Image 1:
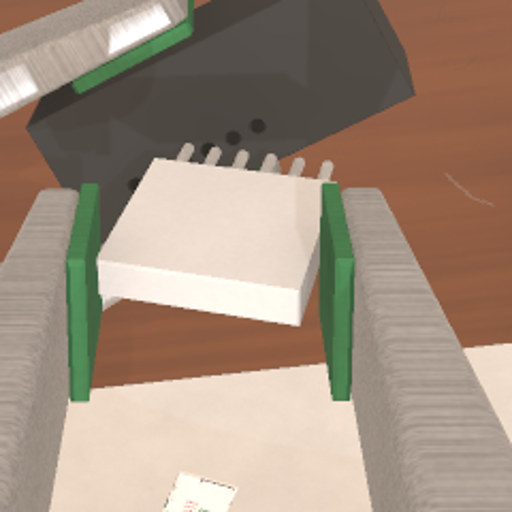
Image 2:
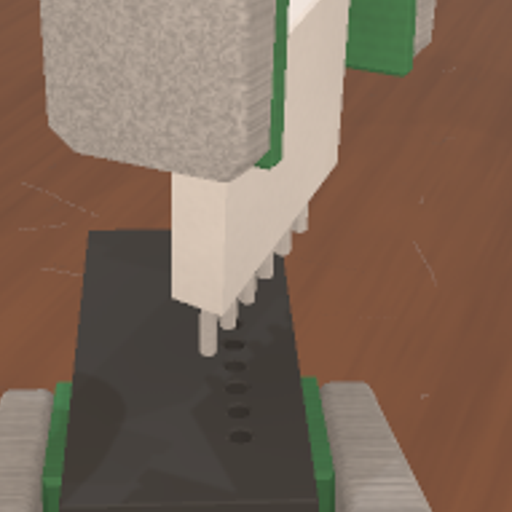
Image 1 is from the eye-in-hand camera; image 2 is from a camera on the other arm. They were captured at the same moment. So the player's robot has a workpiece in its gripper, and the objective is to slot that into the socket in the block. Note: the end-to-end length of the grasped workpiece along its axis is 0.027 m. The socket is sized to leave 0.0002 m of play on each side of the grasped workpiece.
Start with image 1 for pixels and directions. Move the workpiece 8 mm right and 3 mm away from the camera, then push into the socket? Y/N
No. That move goes the wrong way. Swing the workpiece's back end 11° right and 10° toward the camera, pivoting on its leading end. Turn it 29° counterclockwise, as seen from its back end. Move the workpiece 8 mm left and 3 mm away from the camera. Then push it straight in.
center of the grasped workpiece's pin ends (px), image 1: (257, 156)
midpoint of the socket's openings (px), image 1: (196, 156)
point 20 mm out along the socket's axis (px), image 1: (182, 231)
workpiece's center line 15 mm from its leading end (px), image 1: (225, 227)
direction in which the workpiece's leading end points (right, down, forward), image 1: [0.26, -0.37, 0.89]
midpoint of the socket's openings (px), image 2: (235, 375)
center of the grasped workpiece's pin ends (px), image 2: (255, 286)
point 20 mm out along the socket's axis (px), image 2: (234, 147)
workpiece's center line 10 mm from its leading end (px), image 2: (259, 193)
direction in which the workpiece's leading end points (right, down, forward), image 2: [-0.02, 0.83, 0.56]
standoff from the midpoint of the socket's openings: 4 mm
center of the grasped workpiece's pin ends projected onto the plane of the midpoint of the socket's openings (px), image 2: (255, 328)
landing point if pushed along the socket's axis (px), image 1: (258, 143)
